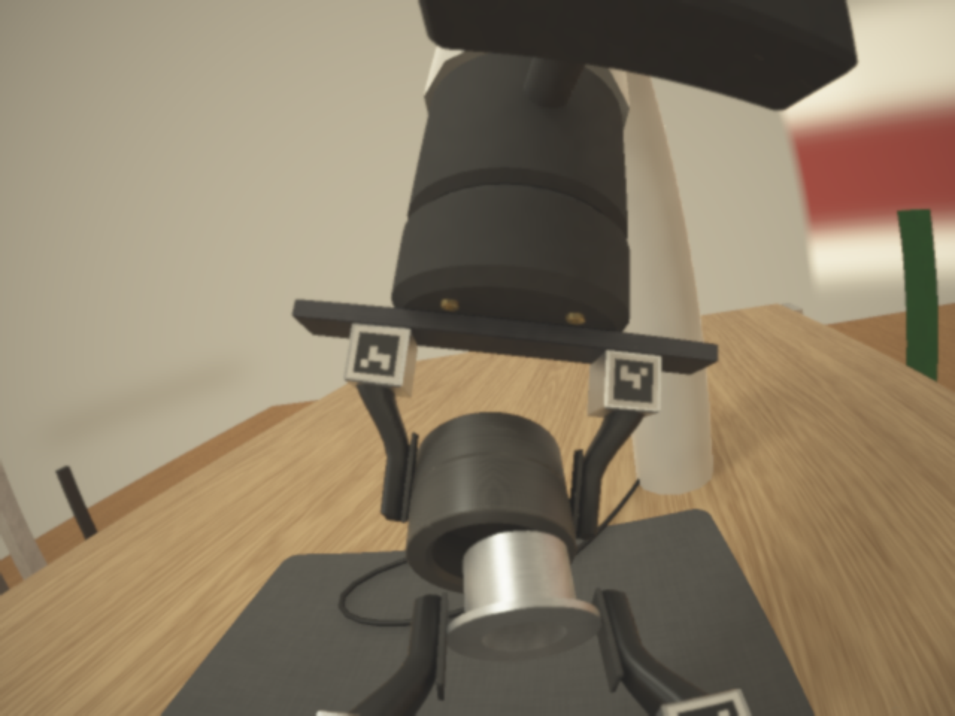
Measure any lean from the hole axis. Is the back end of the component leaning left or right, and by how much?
Right, 3°
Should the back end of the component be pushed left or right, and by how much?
Left, 3°
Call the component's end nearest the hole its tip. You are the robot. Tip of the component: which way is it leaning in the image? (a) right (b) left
b
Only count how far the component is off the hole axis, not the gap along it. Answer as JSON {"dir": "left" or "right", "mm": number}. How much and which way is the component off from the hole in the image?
{"dir": "right", "mm": 6}
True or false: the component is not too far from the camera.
True
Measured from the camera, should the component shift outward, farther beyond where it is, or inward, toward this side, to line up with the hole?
Outward
